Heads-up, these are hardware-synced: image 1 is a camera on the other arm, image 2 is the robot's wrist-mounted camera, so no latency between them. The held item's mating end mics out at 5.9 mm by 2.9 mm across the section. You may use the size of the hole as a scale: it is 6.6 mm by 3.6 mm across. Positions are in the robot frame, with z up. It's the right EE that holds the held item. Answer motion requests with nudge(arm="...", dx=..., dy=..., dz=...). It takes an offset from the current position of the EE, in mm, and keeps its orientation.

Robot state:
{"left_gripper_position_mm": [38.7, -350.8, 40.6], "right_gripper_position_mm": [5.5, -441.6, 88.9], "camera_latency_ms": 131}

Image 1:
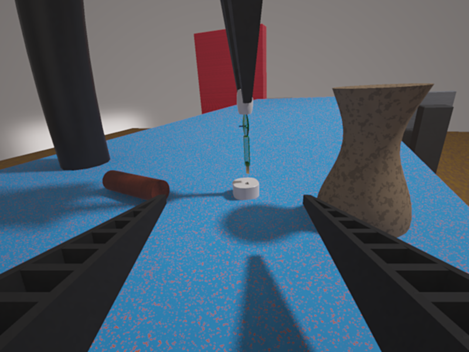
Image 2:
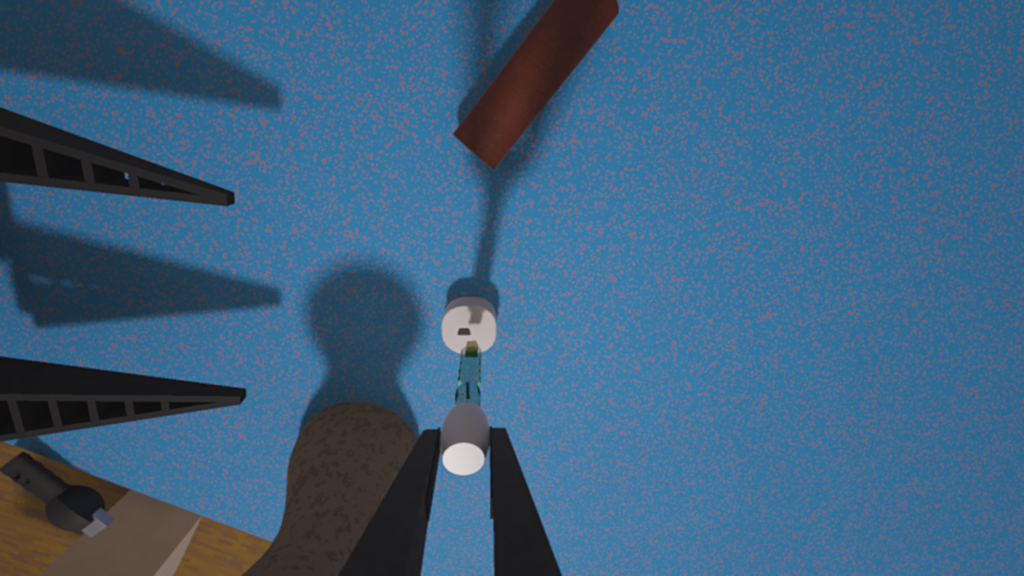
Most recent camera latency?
131 ms
